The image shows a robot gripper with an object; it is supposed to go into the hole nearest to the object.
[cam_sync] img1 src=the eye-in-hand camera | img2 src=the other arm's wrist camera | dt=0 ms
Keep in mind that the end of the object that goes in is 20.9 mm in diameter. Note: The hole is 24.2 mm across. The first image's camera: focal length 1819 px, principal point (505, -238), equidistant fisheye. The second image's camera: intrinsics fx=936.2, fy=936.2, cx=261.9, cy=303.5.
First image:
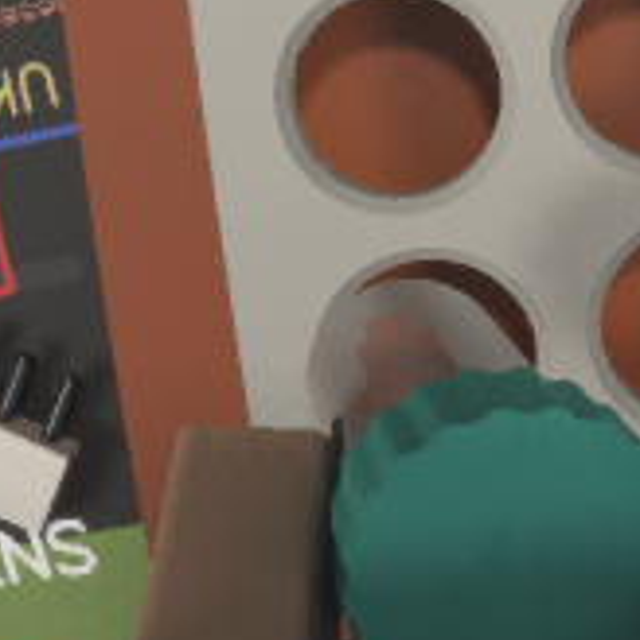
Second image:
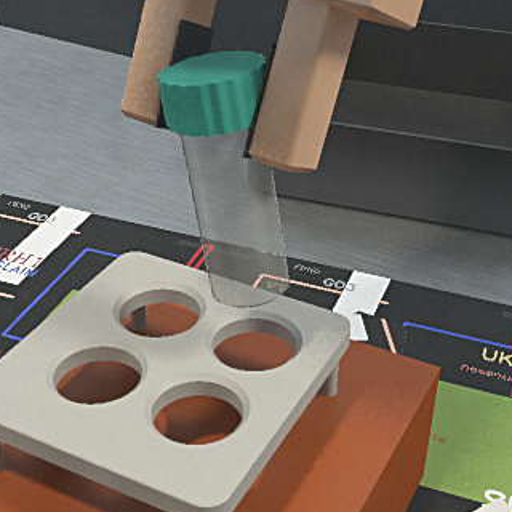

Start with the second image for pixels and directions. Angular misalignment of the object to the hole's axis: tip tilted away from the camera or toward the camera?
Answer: toward
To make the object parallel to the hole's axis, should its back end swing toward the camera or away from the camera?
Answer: toward
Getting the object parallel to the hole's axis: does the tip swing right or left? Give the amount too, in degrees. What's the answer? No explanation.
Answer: left, 9 degrees
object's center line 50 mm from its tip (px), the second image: (219, 109)
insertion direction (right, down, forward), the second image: [-0.01, 0.80, 0.60]
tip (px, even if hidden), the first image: (406, 373)
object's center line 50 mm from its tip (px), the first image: (496, 530)
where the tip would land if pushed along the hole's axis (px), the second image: (250, 349)
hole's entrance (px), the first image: (432, 363)
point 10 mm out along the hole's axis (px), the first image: (429, 385)
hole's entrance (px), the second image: (253, 339)
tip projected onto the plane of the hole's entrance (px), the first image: (416, 329)
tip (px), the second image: (250, 289)
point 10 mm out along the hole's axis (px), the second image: (254, 311)
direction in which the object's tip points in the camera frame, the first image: [-0.19, 0.08, 0.98]
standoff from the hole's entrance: 2.08 cm
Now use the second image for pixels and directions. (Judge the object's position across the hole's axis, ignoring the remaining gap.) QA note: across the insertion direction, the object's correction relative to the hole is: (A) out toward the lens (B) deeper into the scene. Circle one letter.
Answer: B
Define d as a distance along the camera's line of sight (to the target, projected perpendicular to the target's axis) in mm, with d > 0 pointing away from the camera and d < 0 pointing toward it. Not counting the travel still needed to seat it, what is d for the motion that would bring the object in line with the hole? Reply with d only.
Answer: 4.4
